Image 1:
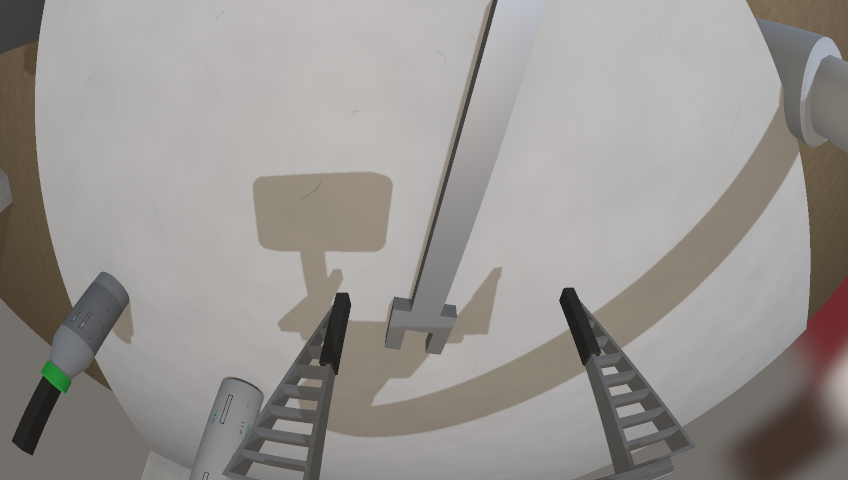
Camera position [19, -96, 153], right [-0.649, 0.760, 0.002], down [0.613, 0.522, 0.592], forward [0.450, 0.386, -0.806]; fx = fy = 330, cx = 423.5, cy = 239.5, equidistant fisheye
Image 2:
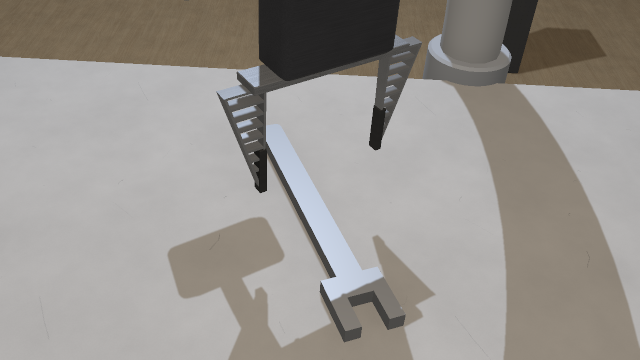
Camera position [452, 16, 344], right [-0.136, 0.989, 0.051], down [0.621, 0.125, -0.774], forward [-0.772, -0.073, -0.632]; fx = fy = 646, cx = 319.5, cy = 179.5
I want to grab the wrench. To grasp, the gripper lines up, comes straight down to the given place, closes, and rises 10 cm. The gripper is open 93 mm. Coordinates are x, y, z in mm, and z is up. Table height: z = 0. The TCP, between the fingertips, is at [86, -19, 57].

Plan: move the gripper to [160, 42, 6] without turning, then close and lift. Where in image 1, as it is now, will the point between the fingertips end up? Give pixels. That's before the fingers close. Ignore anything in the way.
[441, 336]

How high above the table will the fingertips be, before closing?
6 mm

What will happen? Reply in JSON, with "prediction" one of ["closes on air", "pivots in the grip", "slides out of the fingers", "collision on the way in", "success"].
{"prediction": "pivots in the grip"}

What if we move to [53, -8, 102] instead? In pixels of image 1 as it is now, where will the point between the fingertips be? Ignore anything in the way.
[568, 359]

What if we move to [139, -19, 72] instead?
[383, 376]

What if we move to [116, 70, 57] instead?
[524, 383]
